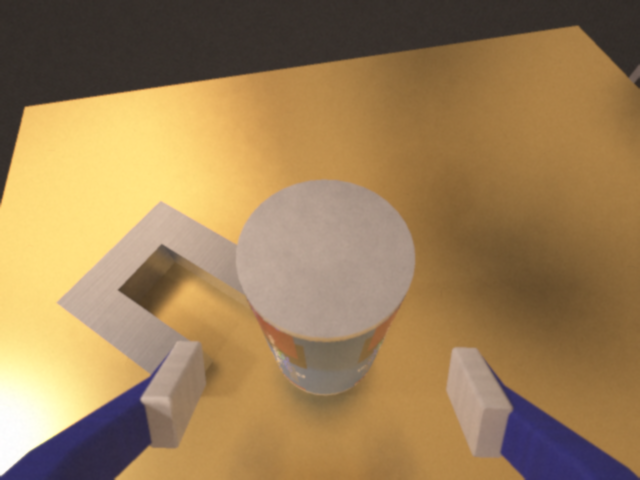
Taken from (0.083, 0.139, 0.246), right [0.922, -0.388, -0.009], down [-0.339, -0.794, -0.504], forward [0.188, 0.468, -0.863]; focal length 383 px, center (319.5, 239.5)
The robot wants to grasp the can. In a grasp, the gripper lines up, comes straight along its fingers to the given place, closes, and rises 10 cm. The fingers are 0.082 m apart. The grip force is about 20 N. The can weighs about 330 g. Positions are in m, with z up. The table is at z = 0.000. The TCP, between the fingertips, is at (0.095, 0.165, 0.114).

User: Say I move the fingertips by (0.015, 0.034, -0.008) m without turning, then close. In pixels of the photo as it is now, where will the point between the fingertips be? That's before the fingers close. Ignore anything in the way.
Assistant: (326, 275)

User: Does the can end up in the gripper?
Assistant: Yes

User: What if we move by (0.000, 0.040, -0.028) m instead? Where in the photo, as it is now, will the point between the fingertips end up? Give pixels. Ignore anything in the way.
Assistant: (290, 295)

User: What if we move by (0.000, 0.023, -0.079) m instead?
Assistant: (308, 358)
